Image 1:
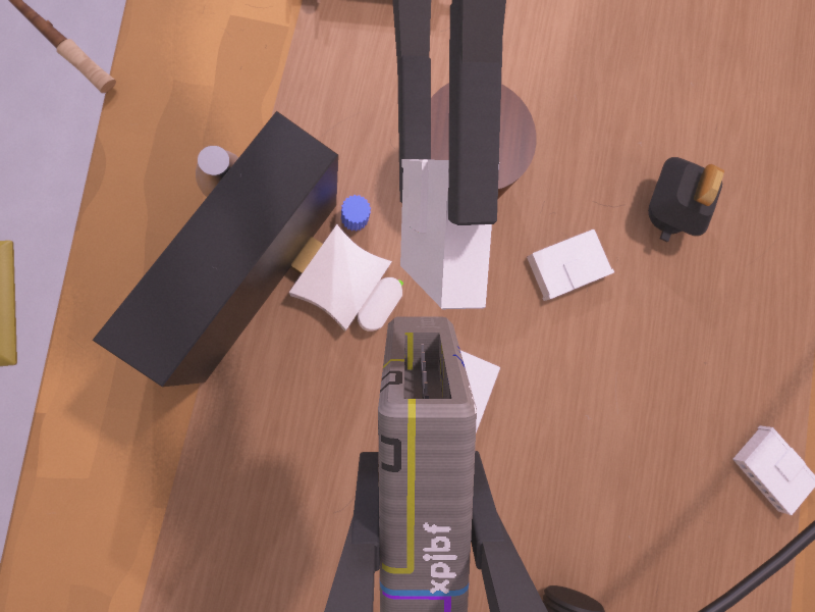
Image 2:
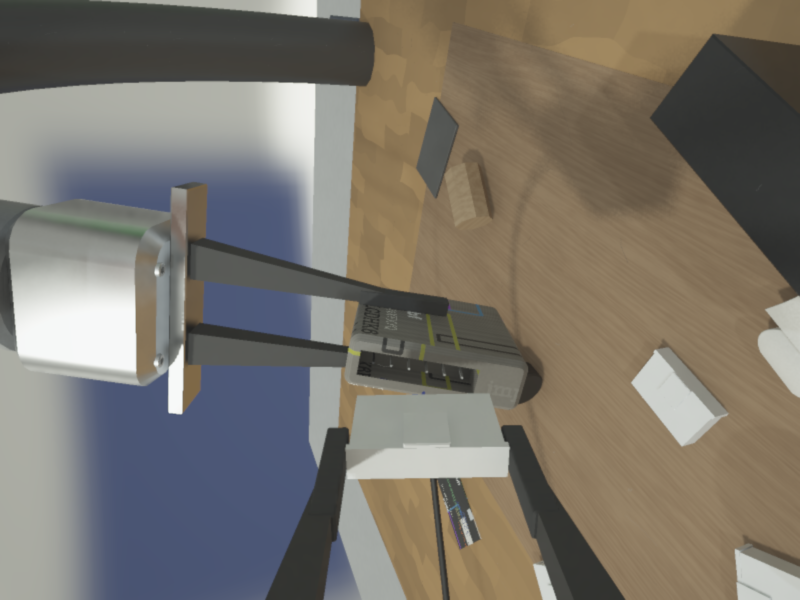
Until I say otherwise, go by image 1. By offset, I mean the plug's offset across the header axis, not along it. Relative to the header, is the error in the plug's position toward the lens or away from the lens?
Away from the lens
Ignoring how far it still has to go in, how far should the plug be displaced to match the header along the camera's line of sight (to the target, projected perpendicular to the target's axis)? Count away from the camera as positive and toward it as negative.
-1.5 mm
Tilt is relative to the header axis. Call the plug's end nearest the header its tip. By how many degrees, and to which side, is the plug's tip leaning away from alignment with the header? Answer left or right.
2 degrees, left
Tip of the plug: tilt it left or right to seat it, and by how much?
Right by 2°
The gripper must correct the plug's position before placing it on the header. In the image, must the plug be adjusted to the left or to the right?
To the left
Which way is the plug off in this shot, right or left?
It's off to the right.
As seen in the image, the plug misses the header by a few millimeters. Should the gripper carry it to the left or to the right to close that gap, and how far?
To the left, 2.3 mm
